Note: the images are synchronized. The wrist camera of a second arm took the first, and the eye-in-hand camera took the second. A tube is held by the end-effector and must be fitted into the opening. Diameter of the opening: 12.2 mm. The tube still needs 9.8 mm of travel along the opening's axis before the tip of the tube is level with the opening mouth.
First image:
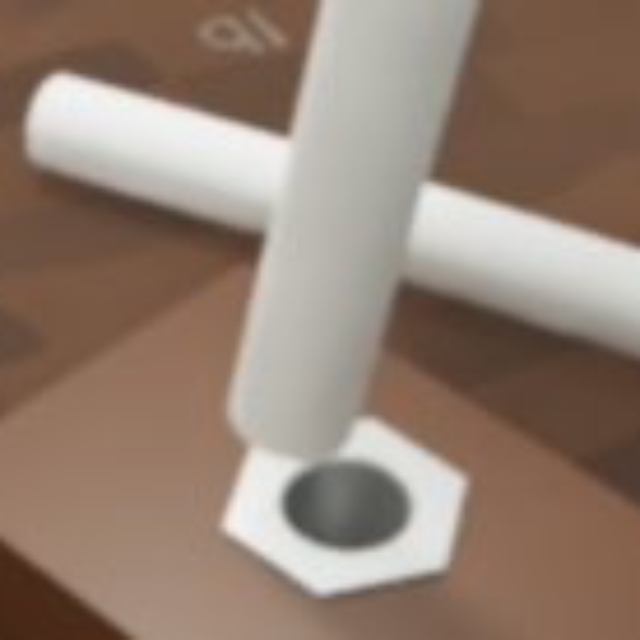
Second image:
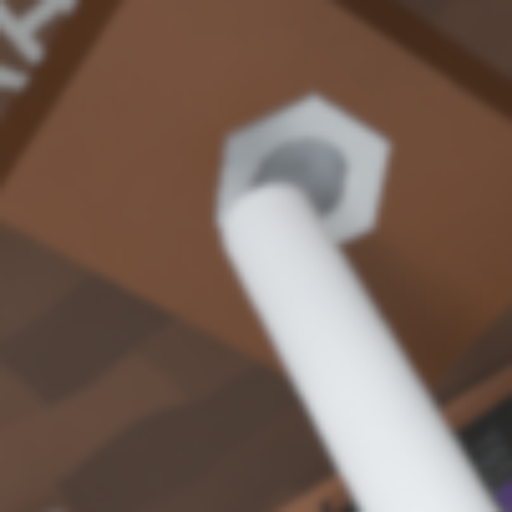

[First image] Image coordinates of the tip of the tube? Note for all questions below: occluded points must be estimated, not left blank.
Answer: (292, 415)
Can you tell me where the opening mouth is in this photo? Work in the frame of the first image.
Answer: (346, 502)
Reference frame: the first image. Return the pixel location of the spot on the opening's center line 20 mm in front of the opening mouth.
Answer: (358, 335)
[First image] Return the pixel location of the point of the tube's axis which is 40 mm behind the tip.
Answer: (387, 49)
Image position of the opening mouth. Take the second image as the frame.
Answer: (301, 185)
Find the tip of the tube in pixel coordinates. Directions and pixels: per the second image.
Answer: (268, 227)
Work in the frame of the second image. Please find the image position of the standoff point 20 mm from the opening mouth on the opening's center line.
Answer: (325, 268)
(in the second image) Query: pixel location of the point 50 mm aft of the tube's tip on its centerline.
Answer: (408, 477)
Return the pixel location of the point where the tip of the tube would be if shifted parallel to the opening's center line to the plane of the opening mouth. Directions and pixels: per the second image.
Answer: (258, 187)
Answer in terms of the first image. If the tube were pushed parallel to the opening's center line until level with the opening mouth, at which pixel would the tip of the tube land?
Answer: (288, 495)
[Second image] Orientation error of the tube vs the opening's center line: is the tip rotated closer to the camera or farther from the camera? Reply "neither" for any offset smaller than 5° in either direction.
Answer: neither
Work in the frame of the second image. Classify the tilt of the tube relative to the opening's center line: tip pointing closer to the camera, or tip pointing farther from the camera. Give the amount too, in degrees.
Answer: Closer, 3°
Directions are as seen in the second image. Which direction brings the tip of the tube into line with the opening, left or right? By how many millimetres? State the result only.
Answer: Right, 5.2 mm
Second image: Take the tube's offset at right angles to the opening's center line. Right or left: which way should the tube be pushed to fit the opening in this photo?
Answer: It should be pushed to the right.
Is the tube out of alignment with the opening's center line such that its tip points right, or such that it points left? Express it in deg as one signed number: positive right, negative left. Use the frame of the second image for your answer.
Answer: -8
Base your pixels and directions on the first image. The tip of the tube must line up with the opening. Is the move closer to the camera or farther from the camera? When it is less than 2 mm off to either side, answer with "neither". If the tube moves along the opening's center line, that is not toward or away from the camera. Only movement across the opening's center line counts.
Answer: neither
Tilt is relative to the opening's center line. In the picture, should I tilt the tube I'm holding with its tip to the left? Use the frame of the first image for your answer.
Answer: No
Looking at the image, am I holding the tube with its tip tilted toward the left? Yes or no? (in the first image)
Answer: Yes
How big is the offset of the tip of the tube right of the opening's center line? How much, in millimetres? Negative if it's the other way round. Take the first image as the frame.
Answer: -5.4
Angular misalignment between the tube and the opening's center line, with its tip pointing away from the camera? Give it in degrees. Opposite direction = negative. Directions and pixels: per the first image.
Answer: 1
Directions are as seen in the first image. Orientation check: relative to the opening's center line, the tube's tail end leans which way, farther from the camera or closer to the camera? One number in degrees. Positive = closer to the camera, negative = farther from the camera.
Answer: 1
